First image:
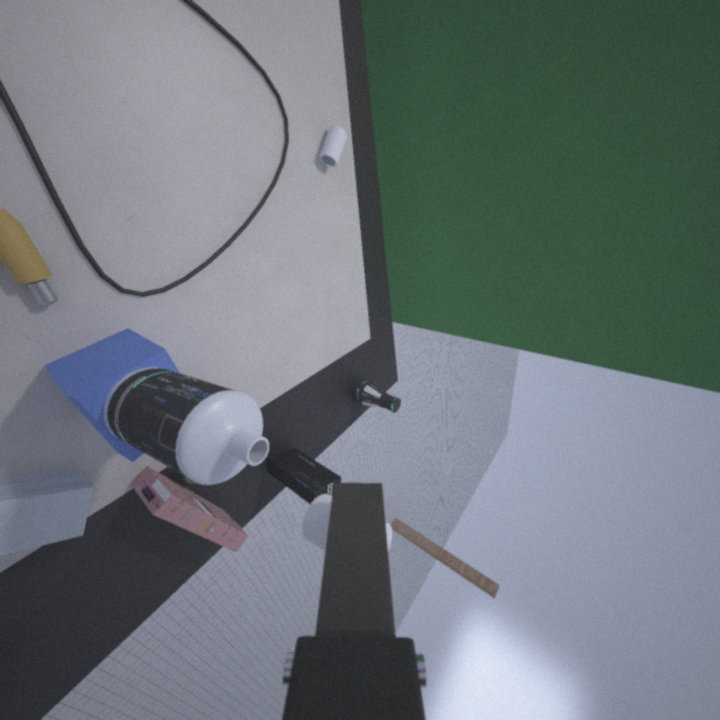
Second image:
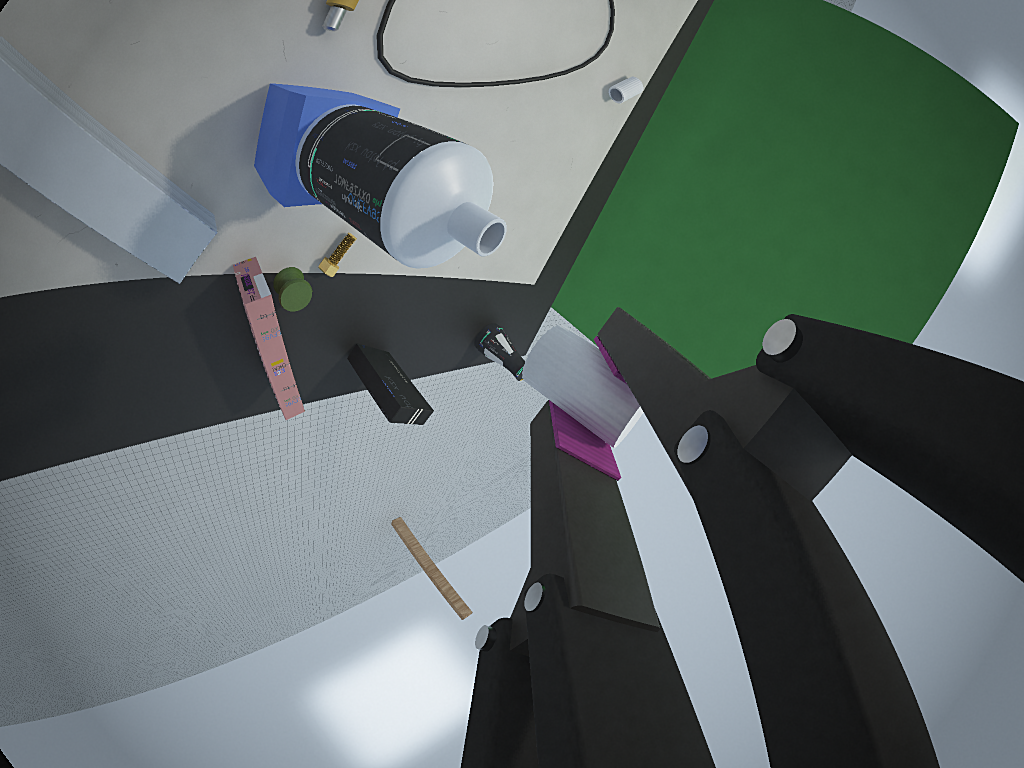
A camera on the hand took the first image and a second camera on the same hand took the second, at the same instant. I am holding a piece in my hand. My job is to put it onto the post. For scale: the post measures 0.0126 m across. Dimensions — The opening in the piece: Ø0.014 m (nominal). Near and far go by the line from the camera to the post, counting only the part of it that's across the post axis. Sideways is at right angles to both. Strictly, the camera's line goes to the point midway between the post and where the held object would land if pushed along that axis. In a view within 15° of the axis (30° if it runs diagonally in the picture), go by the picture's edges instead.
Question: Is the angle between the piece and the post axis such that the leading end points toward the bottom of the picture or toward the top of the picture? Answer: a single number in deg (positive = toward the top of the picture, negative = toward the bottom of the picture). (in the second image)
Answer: -3
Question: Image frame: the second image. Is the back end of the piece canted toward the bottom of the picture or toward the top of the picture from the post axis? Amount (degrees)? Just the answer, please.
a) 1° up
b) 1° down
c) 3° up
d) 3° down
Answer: c
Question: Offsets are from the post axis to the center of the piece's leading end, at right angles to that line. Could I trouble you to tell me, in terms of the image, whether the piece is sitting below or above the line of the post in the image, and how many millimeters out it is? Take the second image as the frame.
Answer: Below, 17.8 mm
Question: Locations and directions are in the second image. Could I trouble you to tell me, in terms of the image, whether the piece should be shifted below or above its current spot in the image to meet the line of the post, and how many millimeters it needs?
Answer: Above, 17.8 mm
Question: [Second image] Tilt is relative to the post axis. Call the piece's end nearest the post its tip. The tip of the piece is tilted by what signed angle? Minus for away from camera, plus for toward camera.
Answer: -4°
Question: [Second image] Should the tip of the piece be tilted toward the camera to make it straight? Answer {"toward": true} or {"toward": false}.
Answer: {"toward": true}
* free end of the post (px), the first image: [258, 451]
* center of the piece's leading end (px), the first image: [317, 516]
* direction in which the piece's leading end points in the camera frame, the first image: [-0.82, -0.12, 0.56]
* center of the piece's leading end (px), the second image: [544, 353]
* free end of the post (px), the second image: [492, 238]
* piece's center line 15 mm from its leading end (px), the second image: [590, 386]
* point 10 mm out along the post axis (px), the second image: [517, 254]
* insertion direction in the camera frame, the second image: [-0.74, -0.60, 0.29]
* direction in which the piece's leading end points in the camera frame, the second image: [-0.74, -0.56, 0.37]
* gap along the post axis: 33.2 mm
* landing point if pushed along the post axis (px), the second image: [458, 288]
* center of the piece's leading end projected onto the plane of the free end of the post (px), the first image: [259, 487]
